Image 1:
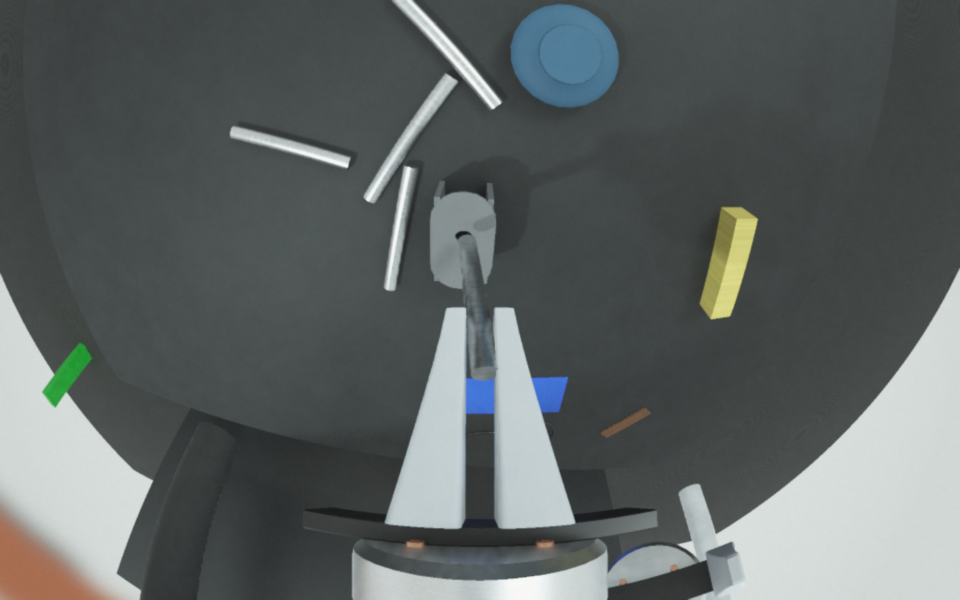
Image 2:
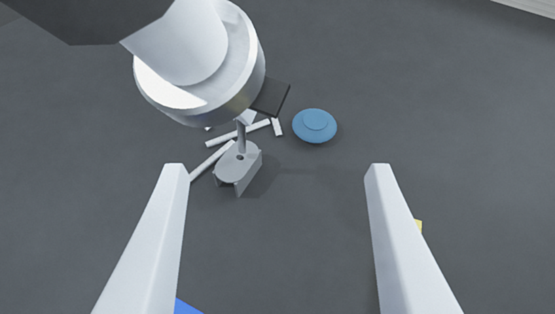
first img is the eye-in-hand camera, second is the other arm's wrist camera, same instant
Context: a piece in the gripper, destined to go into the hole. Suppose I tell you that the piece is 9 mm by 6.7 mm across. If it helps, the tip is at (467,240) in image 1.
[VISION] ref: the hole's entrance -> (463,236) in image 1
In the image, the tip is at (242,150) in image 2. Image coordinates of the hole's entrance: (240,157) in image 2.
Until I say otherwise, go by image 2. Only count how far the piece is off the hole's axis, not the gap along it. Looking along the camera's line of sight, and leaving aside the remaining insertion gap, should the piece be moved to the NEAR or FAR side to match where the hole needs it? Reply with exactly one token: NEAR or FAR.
NEAR

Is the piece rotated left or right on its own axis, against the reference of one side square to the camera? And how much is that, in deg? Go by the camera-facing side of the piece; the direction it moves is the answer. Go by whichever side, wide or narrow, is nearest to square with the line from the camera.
Unclear from this view: somewhere between 46° left and 11° left. I'd look again from closer, or from another side.

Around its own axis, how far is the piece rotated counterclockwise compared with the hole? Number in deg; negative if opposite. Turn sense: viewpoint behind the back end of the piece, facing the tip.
4

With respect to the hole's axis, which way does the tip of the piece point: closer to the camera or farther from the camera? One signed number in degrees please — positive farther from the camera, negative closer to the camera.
5

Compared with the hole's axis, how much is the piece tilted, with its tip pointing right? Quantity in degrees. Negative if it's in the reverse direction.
-3
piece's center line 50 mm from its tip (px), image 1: (475,303)
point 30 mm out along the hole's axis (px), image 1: (461,265)
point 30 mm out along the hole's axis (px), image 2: (237,140)
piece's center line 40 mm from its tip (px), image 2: (241,128)
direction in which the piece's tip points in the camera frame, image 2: [-0.08, 0.50, 0.86]
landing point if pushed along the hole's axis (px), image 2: (242,156)
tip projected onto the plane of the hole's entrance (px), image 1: (467,232)

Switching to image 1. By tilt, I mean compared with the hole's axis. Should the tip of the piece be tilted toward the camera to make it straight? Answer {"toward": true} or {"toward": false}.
{"toward": false}

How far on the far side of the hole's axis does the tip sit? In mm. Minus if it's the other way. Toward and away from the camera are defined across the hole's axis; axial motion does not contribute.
-2.8

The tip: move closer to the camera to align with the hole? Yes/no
no
